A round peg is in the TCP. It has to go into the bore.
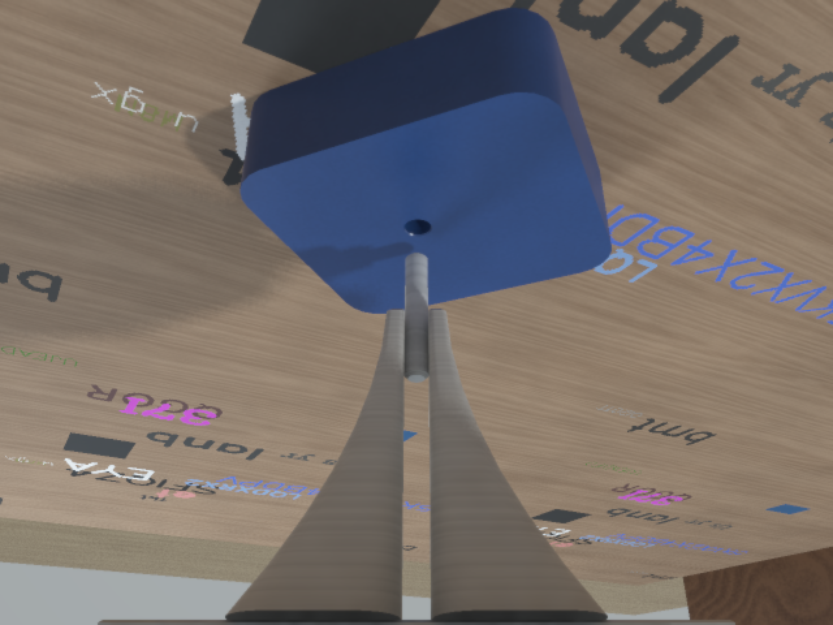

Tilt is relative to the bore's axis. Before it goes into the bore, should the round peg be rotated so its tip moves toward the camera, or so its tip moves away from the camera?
It should be rotated so its tip moves toward the camera.

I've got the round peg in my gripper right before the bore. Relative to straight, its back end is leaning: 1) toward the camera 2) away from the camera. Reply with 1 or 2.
1

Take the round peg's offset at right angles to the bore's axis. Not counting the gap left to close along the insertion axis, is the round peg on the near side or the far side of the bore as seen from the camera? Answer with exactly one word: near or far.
far

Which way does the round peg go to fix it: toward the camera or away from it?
Toward the camera, 5.7 mm.

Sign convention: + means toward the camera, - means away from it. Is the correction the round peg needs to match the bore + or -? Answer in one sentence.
The correction is +.
